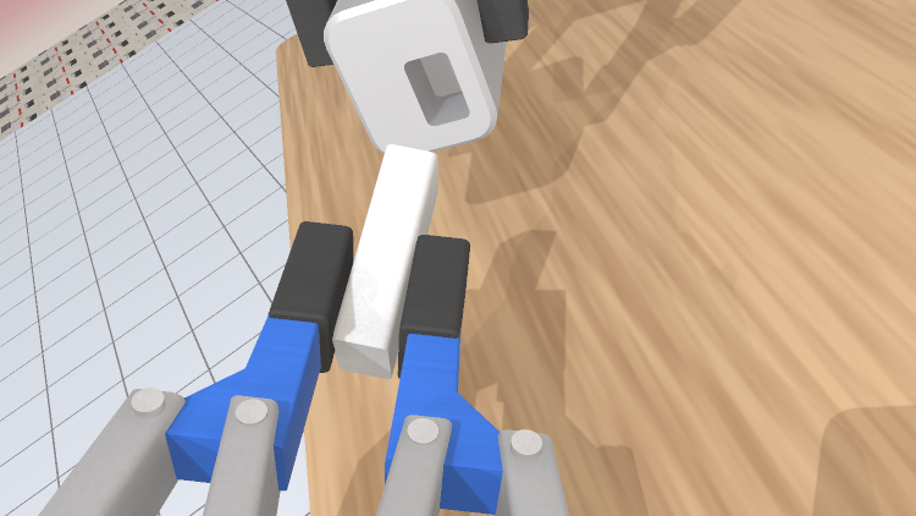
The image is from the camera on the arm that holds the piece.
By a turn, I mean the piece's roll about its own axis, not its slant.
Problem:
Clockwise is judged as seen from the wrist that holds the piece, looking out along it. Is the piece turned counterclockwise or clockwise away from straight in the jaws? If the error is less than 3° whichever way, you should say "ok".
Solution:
ok

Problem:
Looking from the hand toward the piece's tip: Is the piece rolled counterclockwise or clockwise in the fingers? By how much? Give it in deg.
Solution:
0°

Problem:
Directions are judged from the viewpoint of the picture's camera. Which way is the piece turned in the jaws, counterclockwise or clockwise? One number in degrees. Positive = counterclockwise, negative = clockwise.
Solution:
0

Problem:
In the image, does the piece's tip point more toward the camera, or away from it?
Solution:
away
